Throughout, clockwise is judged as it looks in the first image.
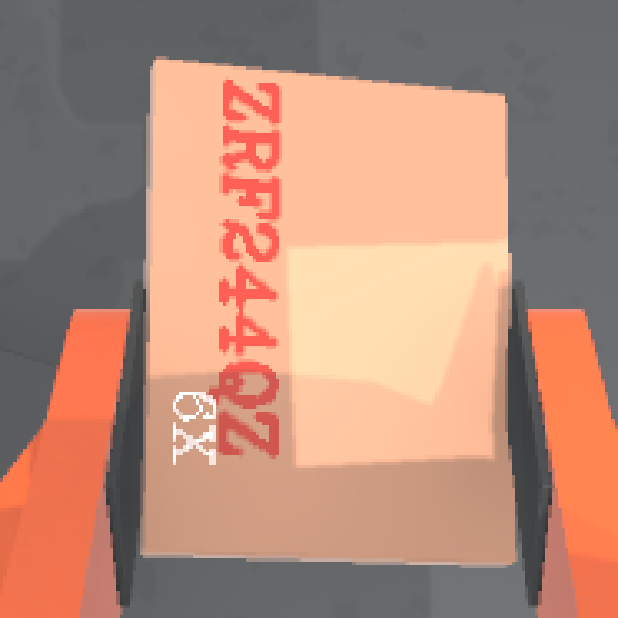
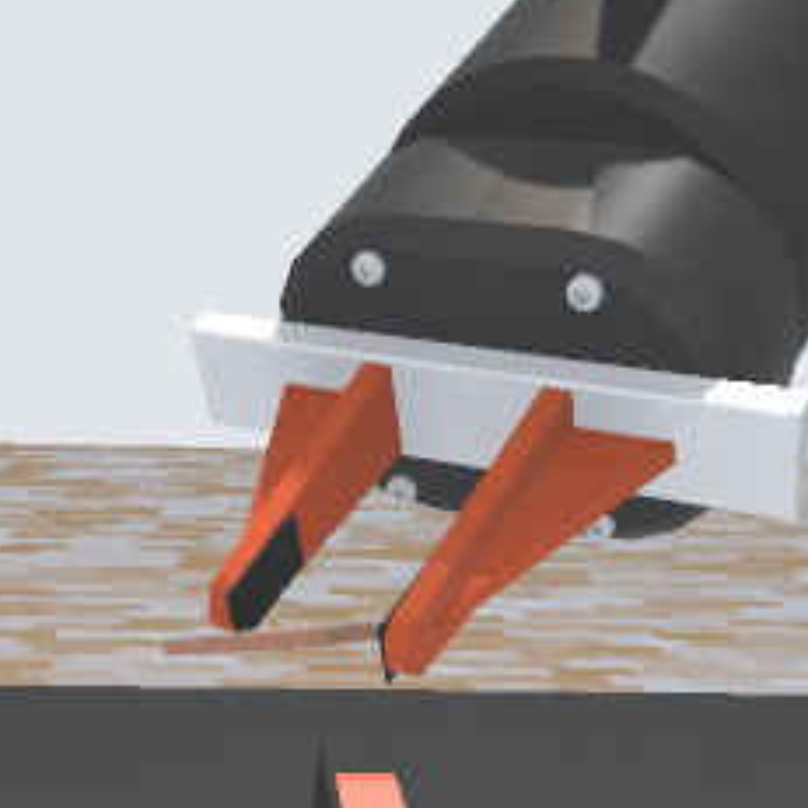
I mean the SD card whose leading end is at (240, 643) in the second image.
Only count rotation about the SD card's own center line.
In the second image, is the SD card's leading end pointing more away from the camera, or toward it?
Toward
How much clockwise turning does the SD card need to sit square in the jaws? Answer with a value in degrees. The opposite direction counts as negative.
-15
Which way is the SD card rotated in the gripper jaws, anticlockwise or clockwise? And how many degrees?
Clockwise, 15°
